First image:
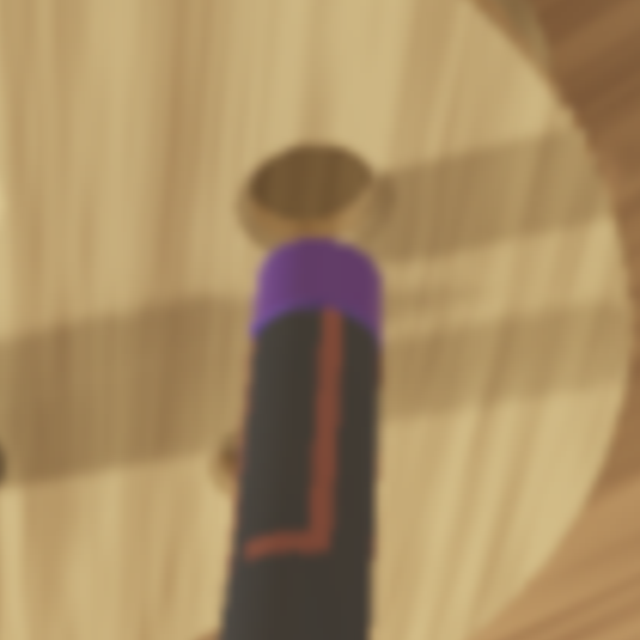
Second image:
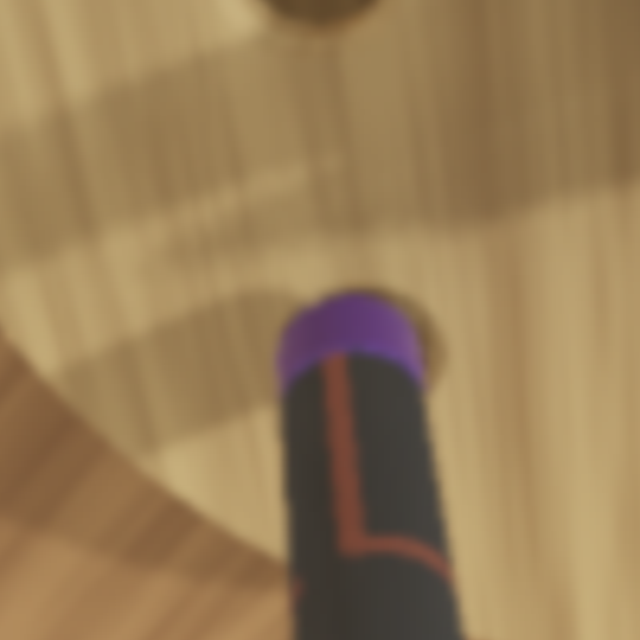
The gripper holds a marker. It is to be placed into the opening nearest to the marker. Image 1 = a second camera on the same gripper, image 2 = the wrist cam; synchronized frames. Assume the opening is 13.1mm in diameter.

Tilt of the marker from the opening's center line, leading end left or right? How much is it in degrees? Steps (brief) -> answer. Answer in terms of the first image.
Leading end at [320, 279]
30 mm back along its center line: [305, 510]
If it were straight, that would be at [363, 514]
The difference has a component of 56.8 px left
At about 11.48 px/mm, that's 56.8 / 11.48 = 4.9 mm
Its back end leans asin(4.9 / 30) = 9° that way, so its leading end points right
Answer: 9° right
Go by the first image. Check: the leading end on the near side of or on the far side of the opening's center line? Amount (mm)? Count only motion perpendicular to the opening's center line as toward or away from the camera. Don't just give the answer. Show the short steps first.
The first image: leading end at [320, 279], opening at [315, 202]
The second image: leading end at [346, 349], opening at [361, 353]
Let g be the gap along the axis, d the offset away from the first image's camera, and s the offset to the right in the first image
s ≈ -1.1 mm
In the first image it looks 7.5 mm out along the axis: 0.65 g + 0.76 d = 7.5
In the second image it looks -0.1 mm out along the axis: 0.54 g - 0.71 d + 0.45 s = -0.1
Solving: g = 6.5 mm, d = 4.4 mm
Answer: 4.4 mm to the far side
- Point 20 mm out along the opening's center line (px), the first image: [344, 344]
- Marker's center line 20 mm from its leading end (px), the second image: [359, 471]
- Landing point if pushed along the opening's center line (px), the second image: [354, 314]
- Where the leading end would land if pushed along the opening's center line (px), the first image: [311, 236]
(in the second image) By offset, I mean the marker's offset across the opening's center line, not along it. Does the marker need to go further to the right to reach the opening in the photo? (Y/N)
Y
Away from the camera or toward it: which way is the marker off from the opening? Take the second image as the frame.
toward
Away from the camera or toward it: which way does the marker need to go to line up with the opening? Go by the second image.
away
